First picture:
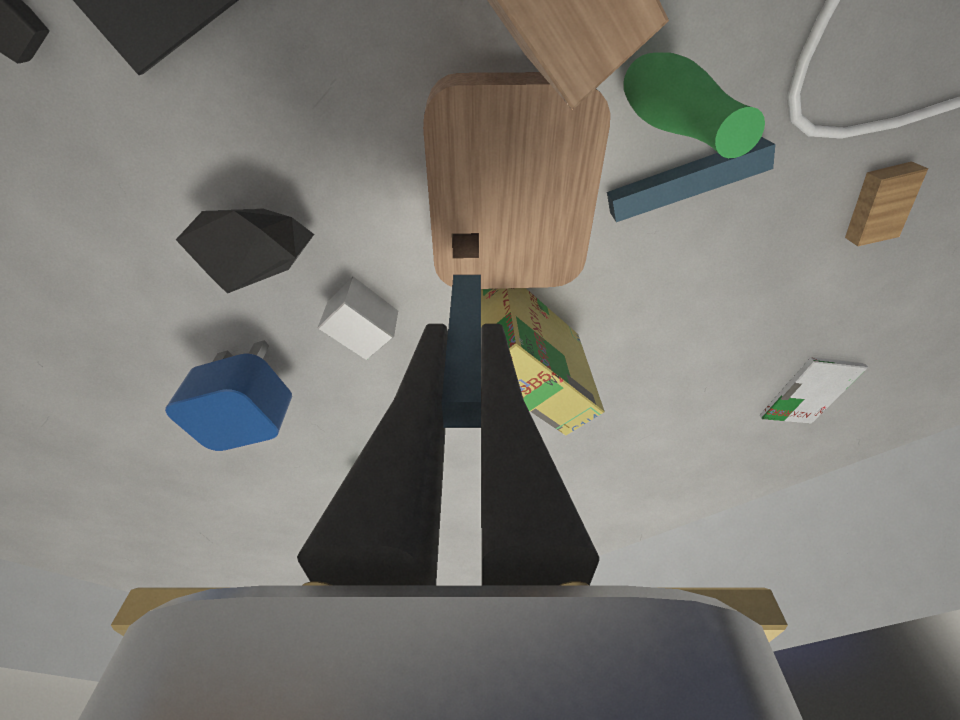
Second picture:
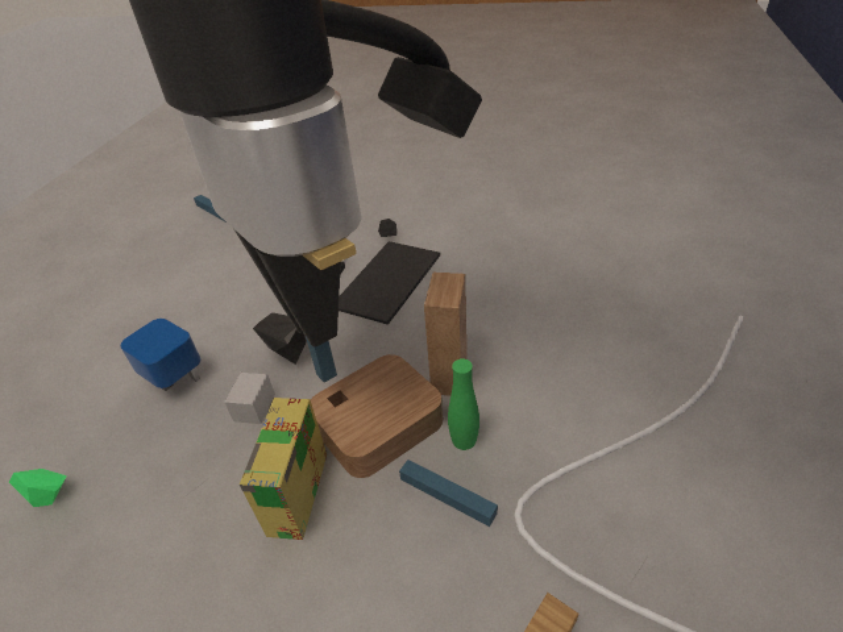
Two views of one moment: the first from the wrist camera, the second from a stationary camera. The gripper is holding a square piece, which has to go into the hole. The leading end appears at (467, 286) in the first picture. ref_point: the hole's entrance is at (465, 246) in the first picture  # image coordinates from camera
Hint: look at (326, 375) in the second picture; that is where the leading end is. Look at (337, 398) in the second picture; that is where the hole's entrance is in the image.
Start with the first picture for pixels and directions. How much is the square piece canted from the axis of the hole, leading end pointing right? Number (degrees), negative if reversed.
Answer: 3
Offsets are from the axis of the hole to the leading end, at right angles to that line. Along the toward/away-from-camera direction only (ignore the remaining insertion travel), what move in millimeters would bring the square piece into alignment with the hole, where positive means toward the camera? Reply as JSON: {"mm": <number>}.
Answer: {"mm": 3.0}
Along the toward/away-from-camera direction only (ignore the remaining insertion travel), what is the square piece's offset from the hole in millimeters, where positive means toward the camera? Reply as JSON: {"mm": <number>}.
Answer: {"mm": -3.0}
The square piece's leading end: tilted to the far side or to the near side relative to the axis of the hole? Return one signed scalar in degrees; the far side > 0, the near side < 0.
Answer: 1
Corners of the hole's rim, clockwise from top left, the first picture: (451, 233), (479, 233), (479, 257), (452, 258)
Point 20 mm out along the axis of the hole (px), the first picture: (466, 271)
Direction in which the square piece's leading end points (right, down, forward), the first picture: [0.00, -0.65, 0.76]
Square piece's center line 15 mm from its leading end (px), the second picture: (322, 357)
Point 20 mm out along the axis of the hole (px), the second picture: (332, 378)
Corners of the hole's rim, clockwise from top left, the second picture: (326, 398), (340, 390), (348, 399), (334, 407)
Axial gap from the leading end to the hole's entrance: 25.0 mm
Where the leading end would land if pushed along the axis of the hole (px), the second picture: (333, 401)
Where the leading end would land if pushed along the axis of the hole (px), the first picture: (465, 252)
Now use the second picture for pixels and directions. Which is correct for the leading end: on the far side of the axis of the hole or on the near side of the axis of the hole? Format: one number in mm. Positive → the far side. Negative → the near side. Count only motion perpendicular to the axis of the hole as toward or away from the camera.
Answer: -1.1
